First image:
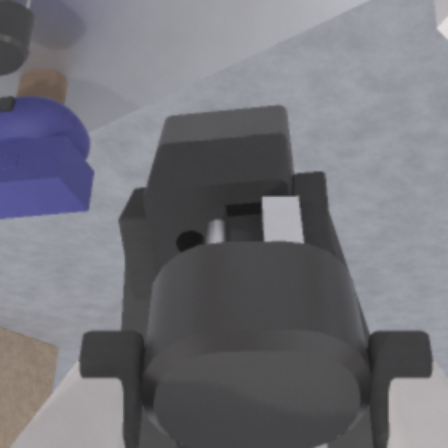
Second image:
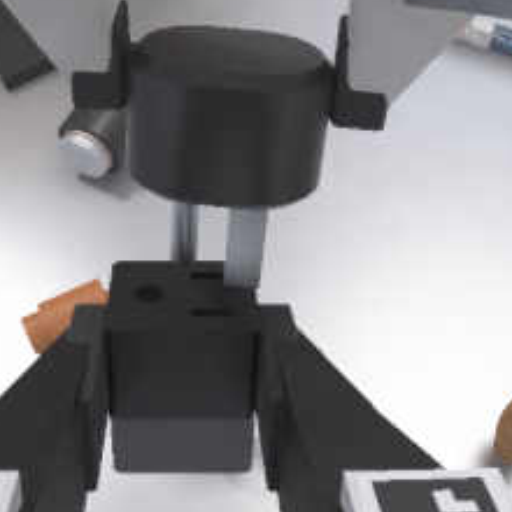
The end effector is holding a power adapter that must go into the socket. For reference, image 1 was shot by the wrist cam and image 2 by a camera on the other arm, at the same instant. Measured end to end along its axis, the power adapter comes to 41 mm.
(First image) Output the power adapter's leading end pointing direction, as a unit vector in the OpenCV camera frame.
[-0.03, -0.53, 0.85]
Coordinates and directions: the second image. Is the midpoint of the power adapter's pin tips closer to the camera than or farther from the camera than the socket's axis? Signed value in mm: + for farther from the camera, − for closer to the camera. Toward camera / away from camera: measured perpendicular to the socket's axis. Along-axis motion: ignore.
4.6
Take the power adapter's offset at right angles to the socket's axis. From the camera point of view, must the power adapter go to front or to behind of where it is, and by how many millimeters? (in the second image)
To front, 4.6 mm
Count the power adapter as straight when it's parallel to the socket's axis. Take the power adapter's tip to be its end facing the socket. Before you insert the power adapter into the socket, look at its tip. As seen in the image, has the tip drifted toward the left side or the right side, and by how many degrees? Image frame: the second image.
The left side, 3 degrees
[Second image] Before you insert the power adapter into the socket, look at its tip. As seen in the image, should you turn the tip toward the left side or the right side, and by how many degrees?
The right side, 3 degrees
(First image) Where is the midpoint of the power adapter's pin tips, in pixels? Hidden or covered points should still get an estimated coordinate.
(250, 228)
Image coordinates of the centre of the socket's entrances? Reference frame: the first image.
(222, 240)
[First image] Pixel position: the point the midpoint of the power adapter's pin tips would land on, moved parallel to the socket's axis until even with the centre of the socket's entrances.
(251, 217)
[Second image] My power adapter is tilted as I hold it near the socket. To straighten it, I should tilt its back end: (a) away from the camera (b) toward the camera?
a
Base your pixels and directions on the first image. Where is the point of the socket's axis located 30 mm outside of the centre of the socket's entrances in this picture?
(210, 346)
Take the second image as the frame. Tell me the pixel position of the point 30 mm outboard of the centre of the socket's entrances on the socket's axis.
(182, 134)
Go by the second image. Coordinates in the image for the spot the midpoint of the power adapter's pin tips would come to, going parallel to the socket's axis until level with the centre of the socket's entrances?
(215, 280)
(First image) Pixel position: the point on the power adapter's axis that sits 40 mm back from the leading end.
(257, 399)
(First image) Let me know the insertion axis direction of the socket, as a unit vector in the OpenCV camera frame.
[0.03, -0.47, 0.88]
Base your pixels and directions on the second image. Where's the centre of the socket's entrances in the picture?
(182, 293)
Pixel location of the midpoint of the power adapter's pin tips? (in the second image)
(215, 262)
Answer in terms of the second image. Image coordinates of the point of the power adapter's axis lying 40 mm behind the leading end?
(231, 52)
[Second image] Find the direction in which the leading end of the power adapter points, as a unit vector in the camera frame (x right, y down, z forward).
[-0.05, 0.77, 0.64]
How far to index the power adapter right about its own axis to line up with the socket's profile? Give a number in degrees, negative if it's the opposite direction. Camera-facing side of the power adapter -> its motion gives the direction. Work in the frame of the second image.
7
